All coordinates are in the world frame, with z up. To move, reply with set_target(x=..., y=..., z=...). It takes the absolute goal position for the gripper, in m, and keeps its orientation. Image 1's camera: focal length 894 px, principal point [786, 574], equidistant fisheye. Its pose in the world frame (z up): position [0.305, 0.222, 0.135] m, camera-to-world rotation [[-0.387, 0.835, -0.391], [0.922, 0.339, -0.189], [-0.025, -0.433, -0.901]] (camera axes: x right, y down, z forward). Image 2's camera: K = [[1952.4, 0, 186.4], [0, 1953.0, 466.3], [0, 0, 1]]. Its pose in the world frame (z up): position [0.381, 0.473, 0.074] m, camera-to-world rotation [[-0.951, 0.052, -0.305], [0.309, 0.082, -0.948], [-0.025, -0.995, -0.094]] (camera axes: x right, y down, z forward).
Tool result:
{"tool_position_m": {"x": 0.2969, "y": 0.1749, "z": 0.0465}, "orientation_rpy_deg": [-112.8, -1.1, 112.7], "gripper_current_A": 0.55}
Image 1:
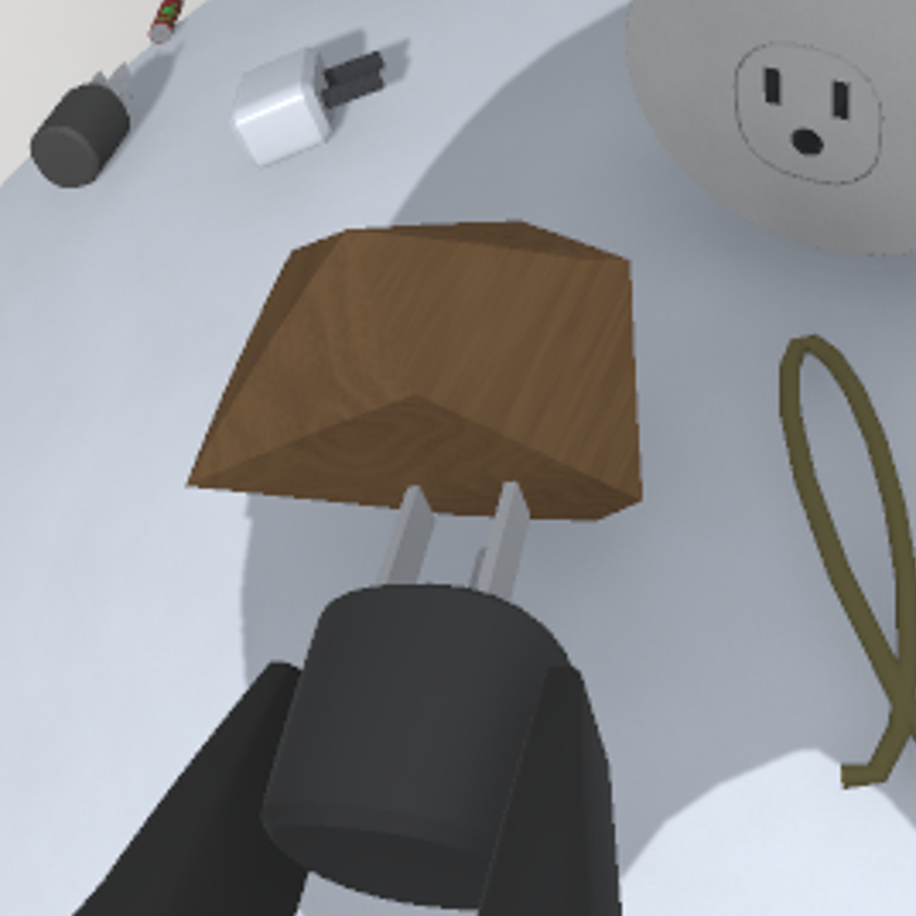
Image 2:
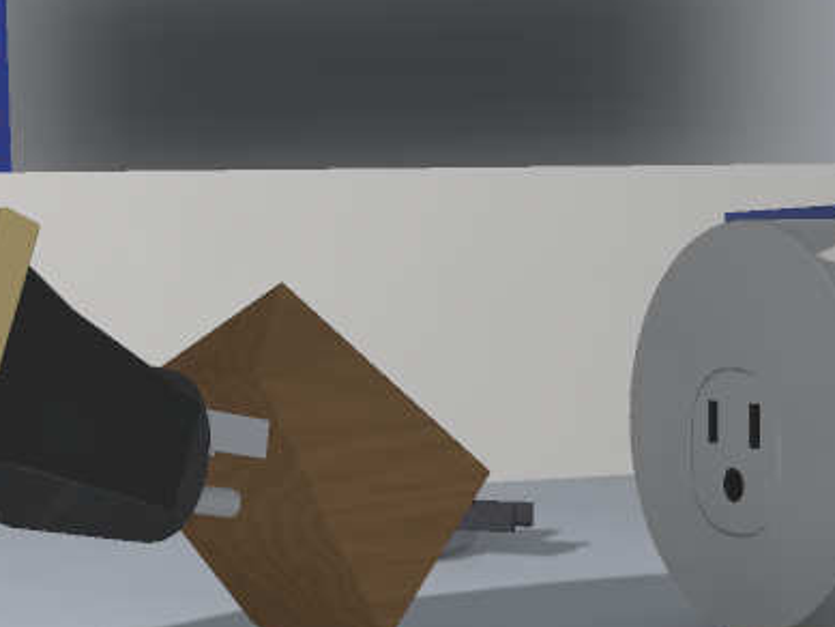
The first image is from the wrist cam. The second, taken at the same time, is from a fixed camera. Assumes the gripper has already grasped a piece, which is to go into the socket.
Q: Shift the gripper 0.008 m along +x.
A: set_target(x=0.3049, y=0.1749, z=0.0465)

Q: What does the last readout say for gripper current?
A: 0.55 A

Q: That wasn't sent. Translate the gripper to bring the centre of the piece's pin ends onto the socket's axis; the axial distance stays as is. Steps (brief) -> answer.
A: Now at {"x": 0.2969, "y": 0.1749, "z": 0.0465}
Move by {"x": 0.0000, "y": 0.0062, "z": -0.0014}
x: 0.2969 + 0.0000 = 0.2969
y: 0.1749 + 0.0062 = 0.1811
z: 0.0465 - 0.0014 = 0.0451
=> set_target(x=0.2969, y=0.1811, z=0.0451)
